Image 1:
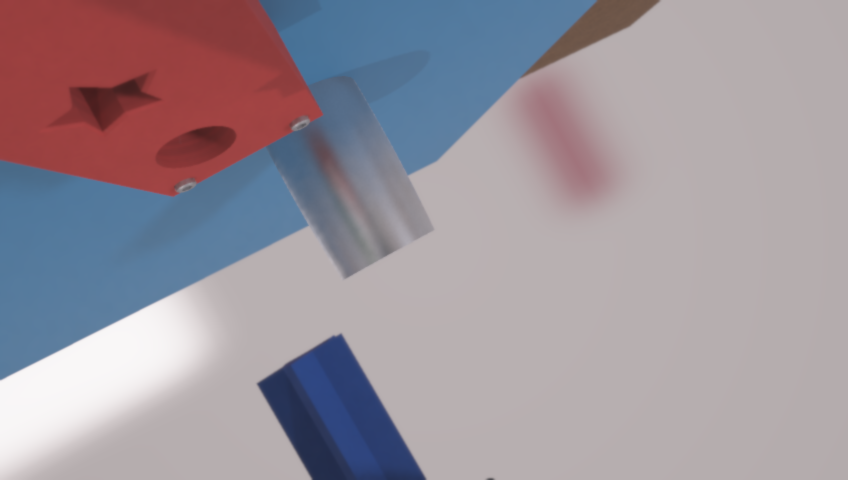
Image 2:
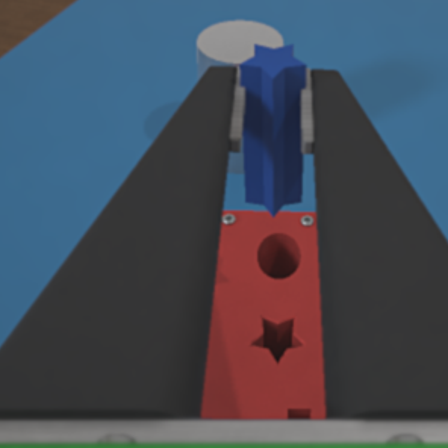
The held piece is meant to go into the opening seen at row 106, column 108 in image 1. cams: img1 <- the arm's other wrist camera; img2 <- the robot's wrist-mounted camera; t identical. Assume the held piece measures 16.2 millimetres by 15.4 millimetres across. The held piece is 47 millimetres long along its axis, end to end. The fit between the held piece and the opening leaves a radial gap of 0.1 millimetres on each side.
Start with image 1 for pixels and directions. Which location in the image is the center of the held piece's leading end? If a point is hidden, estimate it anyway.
[302, 355]
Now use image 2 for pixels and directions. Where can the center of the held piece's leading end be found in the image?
[273, 196]
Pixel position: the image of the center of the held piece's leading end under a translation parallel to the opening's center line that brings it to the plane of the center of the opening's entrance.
[270, 293]
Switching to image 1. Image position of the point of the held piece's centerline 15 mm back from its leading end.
[346, 432]
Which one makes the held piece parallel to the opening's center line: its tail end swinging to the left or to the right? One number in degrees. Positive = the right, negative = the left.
-1
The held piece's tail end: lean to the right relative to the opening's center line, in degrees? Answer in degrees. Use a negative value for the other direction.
+1
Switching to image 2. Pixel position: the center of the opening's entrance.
[277, 336]
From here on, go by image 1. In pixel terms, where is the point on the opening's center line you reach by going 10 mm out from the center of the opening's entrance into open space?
[142, 168]
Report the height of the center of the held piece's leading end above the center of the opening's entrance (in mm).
45.1
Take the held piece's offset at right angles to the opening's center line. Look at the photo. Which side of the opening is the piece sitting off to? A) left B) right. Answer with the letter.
B
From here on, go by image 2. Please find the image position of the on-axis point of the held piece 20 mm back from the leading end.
[273, 143]
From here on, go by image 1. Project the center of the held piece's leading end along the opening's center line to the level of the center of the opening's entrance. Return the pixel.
[174, 123]
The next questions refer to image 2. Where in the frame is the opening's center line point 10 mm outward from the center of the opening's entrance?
[278, 317]
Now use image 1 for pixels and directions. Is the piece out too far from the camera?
Yes
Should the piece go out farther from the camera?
No
